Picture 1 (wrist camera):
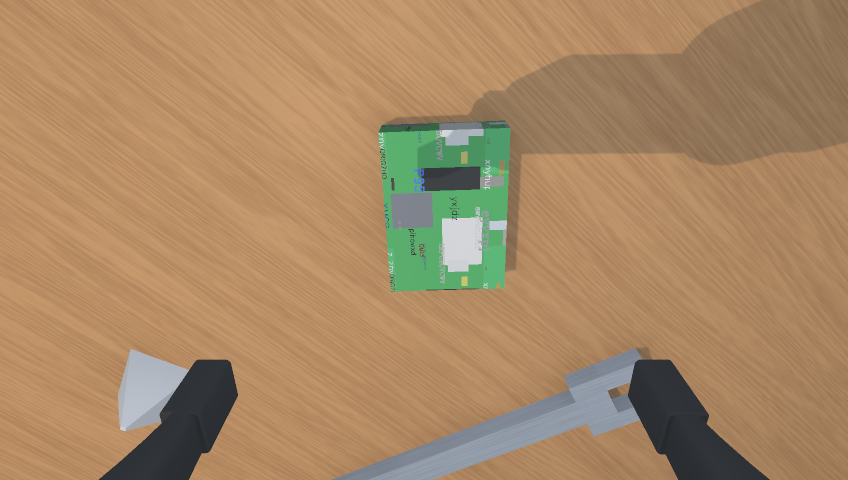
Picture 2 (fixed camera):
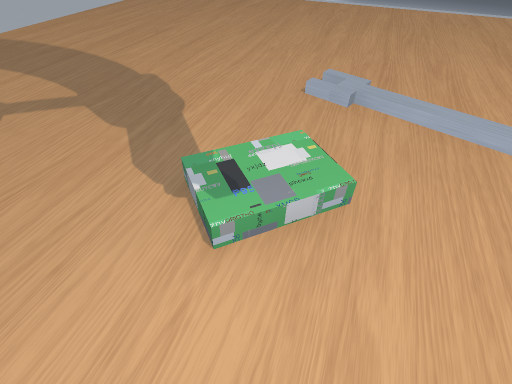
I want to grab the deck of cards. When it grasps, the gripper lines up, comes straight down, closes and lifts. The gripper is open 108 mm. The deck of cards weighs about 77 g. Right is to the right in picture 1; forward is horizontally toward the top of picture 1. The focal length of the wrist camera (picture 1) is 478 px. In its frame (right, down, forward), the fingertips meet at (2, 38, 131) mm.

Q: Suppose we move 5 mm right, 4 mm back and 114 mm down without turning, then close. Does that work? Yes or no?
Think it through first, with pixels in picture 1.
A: Open fingertips: (332, 226) and (551, 225)
Their height above the table: 28 mm
Way in: clear.
Between the pads: nothing. They close 11 mm short of it.
Answer: No

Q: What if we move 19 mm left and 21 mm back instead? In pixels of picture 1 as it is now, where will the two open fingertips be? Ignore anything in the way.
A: (183, 432) and (552, 433)

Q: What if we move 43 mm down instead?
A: (279, 295) and (584, 295)
